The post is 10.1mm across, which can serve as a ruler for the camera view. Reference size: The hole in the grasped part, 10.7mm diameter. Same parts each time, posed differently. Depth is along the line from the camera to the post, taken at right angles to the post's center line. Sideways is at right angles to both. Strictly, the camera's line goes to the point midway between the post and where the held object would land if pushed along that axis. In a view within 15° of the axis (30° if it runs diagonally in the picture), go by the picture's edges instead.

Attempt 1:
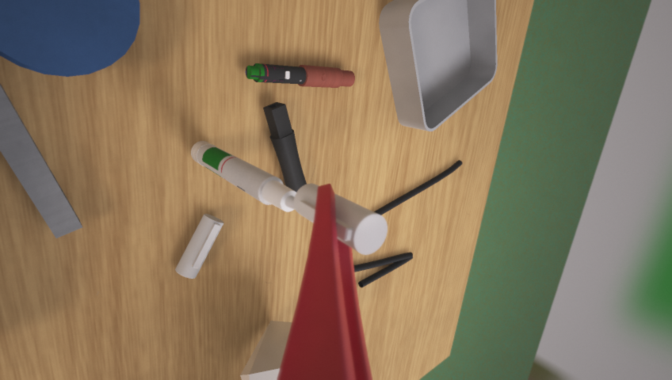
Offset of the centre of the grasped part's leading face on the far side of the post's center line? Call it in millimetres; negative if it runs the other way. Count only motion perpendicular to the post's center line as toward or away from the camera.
-2

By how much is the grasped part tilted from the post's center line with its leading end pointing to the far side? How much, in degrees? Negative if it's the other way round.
7.6

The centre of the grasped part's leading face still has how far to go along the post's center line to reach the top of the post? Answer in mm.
2 mm

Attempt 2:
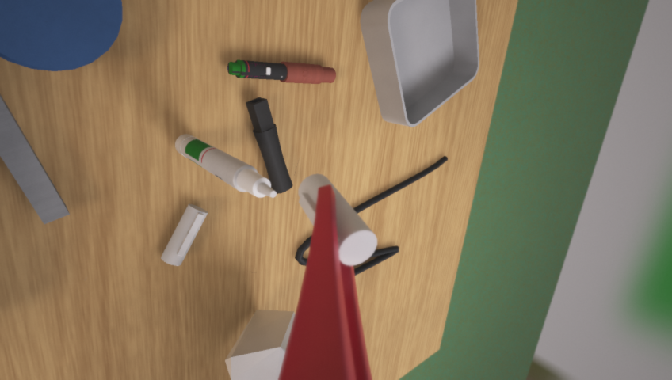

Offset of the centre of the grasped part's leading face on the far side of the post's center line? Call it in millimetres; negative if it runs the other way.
1

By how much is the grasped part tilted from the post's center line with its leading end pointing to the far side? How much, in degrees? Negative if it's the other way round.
8.7

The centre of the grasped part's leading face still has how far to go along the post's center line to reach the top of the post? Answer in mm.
20 mm

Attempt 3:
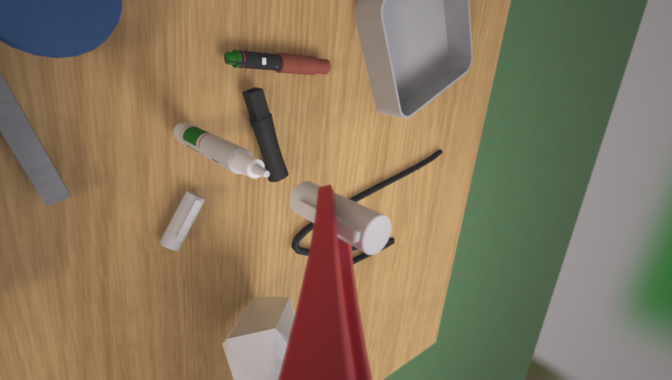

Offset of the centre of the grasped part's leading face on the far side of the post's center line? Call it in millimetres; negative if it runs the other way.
-1

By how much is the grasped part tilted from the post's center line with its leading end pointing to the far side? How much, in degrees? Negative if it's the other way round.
-0.4

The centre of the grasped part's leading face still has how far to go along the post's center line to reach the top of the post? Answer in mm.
29 mm

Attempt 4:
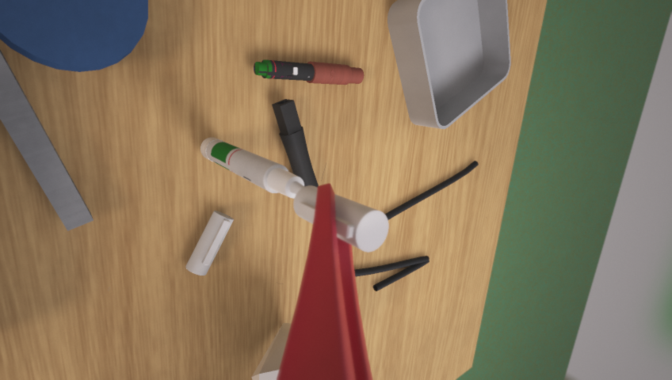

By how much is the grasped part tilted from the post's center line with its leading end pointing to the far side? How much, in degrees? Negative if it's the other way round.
4.5

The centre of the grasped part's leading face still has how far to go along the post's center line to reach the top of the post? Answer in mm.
1 mm

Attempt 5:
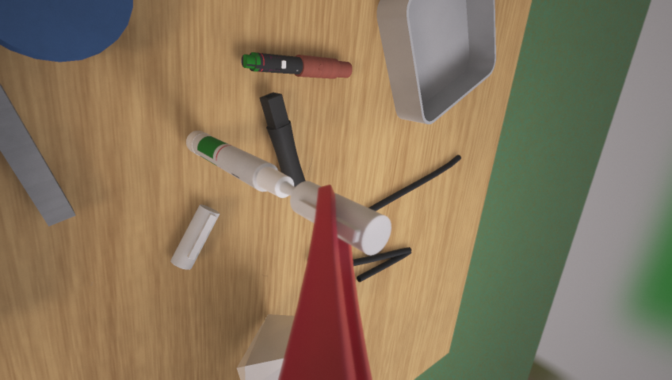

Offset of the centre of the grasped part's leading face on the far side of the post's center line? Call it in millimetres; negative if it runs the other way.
0

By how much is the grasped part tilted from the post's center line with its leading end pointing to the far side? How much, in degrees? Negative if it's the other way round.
0.0

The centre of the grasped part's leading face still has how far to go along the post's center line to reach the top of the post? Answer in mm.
4 mm

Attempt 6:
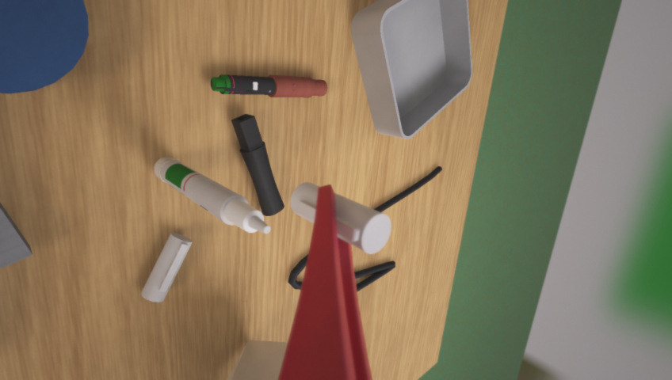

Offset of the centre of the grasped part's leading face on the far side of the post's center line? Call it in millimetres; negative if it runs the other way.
6

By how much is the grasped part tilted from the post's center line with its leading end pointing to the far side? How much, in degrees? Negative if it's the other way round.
2.5

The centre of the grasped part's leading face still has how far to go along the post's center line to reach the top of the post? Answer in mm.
3 mm

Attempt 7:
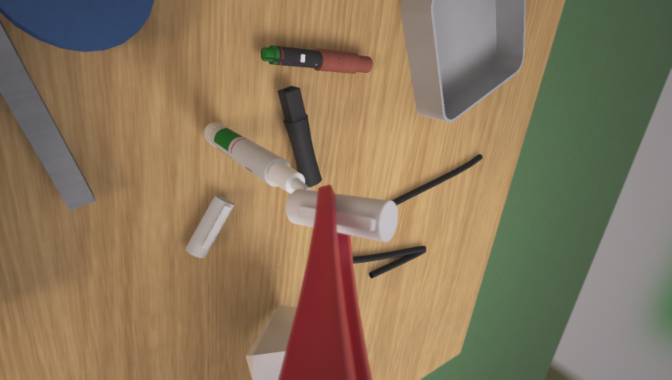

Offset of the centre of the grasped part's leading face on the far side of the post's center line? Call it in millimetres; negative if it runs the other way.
-3

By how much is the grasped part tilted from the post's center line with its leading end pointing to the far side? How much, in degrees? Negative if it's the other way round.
-7.9

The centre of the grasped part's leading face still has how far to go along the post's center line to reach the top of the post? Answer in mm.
3 mm

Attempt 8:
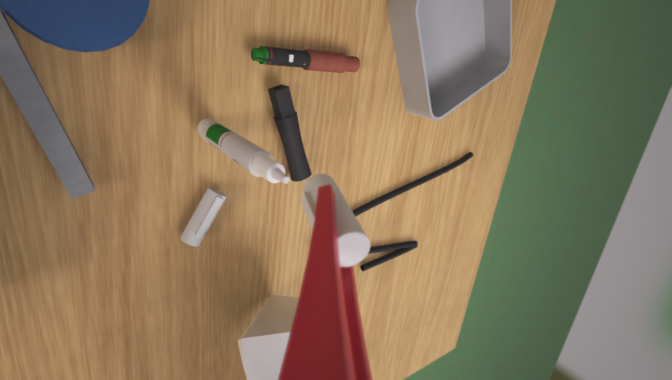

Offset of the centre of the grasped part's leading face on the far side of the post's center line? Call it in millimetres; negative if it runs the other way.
2

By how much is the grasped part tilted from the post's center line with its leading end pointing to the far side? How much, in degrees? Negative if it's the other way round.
10.8

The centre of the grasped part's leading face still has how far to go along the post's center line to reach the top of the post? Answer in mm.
19 mm
